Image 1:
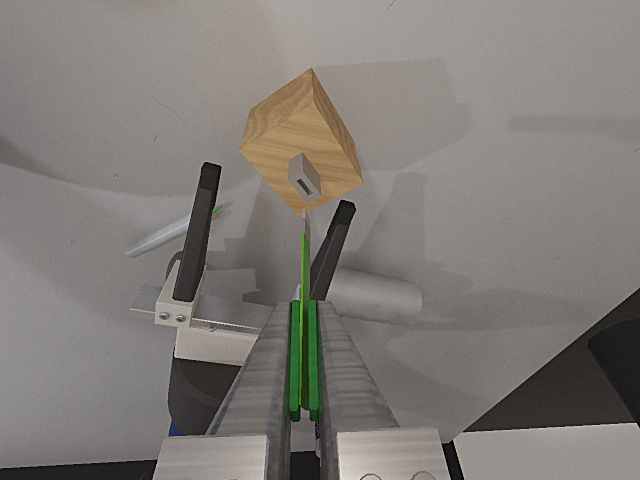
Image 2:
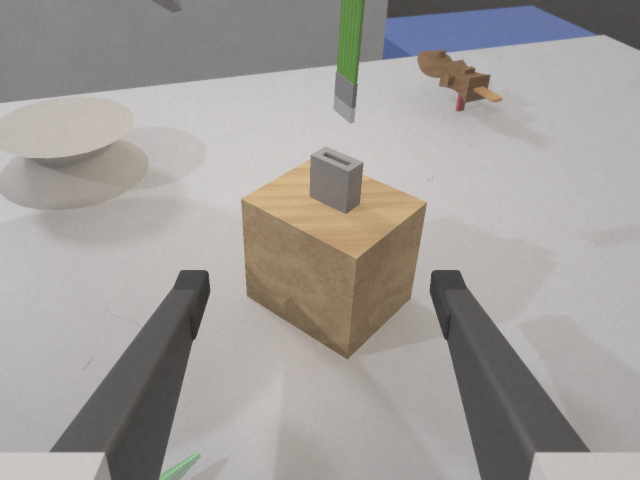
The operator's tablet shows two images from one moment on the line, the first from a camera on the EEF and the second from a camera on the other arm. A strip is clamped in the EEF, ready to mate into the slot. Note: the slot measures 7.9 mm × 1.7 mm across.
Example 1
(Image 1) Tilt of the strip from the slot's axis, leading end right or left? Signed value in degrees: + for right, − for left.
1.4
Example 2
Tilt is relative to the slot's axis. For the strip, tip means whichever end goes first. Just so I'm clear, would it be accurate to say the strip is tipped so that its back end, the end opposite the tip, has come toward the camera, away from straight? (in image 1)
No
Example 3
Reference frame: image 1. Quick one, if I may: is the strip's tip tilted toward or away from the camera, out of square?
Toward
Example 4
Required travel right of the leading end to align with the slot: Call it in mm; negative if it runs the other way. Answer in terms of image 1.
-0.3
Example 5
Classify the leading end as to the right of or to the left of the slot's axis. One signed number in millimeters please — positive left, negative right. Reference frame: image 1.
-0.3
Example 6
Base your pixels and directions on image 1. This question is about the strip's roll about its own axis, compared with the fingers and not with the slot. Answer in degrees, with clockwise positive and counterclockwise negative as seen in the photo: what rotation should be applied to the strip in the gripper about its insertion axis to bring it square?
+12.9°
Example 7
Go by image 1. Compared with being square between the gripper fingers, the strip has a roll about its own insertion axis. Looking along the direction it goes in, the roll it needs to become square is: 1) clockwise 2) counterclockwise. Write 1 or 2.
1
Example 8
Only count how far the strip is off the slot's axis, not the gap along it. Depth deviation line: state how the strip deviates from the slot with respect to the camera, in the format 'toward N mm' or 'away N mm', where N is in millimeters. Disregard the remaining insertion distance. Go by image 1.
away 2.1 mm
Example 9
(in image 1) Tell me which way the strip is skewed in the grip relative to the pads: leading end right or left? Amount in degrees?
1.0° right
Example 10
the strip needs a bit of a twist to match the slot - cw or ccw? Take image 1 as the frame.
ccw
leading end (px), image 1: [306, 216]
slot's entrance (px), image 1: [305, 187]
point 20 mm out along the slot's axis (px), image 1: [305, 226]
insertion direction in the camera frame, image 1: [-0.04, -0.72, 0.69]
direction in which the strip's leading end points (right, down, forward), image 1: [-0.02, -0.79, 0.62]
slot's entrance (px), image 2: [336, 158]
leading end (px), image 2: [343, 115]
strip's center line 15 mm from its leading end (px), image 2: [348, 56]
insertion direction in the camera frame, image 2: [-0.03, 0.79, 0.61]
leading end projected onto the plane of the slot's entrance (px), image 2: [340, 162]
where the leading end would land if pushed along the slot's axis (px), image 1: [306, 192]
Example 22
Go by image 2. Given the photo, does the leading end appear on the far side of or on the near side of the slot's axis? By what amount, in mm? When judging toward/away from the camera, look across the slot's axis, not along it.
1.8 mm to the near side
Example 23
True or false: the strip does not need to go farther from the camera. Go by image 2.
False
